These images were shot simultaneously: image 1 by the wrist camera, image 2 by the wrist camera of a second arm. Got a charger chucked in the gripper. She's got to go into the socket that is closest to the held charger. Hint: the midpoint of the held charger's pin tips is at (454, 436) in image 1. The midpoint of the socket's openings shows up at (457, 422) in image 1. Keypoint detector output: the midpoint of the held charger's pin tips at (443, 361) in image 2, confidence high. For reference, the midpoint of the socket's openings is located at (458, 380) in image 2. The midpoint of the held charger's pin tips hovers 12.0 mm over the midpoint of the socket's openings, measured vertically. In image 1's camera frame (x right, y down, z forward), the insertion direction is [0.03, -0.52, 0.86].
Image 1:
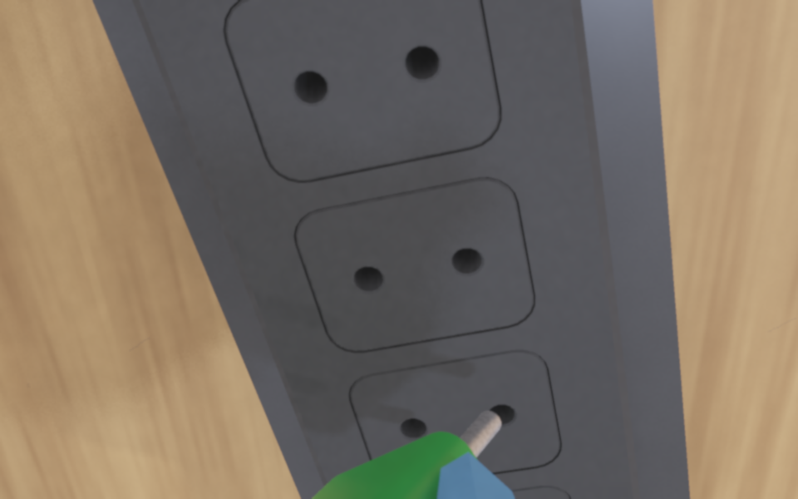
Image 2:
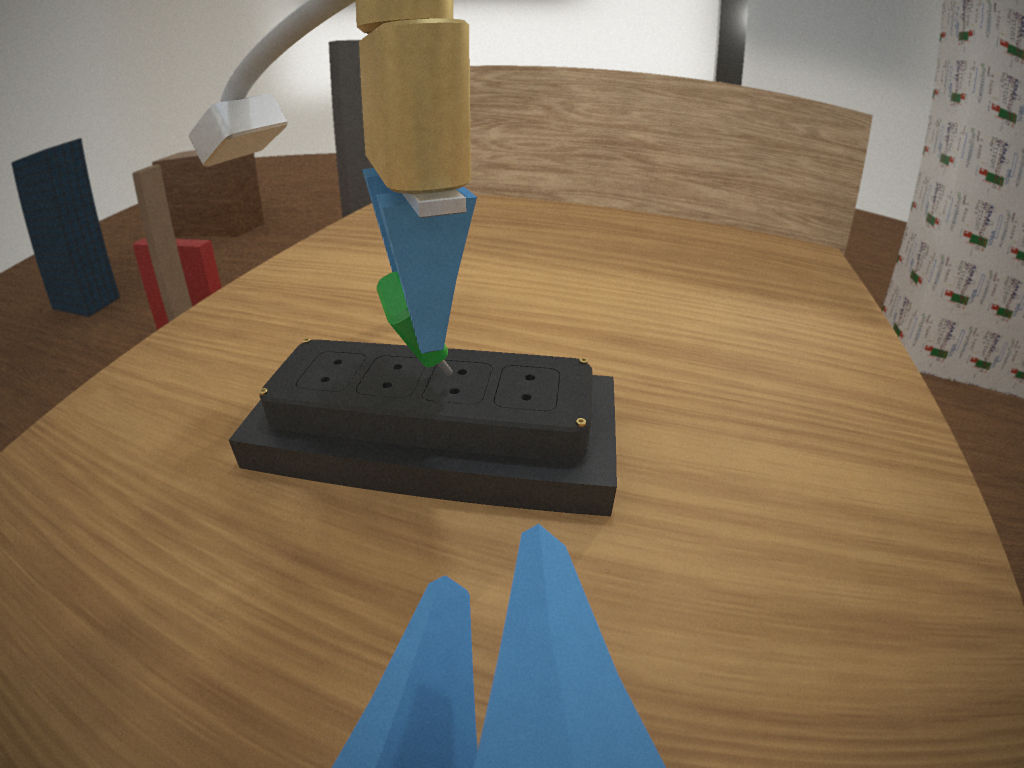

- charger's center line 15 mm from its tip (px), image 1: (418, 476)
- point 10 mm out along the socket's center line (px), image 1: (458, 457)
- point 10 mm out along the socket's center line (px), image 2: (457, 365)
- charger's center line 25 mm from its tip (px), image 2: (423, 334)
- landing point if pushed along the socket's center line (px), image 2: (445, 379)
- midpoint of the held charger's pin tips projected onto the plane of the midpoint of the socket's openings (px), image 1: (452, 394)
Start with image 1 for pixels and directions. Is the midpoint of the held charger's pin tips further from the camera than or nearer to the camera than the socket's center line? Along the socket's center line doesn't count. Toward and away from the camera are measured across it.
nearer
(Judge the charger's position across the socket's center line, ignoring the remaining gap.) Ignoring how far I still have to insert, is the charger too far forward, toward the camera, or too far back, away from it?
It's too far forward.
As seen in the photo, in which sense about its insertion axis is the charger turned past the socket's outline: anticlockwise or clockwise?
anticlockwise
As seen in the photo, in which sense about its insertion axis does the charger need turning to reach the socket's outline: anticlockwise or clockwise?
clockwise
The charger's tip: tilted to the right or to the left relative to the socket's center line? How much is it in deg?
27.2 deg right
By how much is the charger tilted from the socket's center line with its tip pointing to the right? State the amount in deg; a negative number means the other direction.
27.2
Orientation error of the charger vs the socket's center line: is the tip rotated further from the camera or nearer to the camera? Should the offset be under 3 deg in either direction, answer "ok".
further
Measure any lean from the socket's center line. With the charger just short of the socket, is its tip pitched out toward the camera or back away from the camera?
Back away from the camera
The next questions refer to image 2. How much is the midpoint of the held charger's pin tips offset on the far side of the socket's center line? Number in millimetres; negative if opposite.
2.6
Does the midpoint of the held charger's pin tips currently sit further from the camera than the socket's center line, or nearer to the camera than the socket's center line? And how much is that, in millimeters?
2.6 mm further
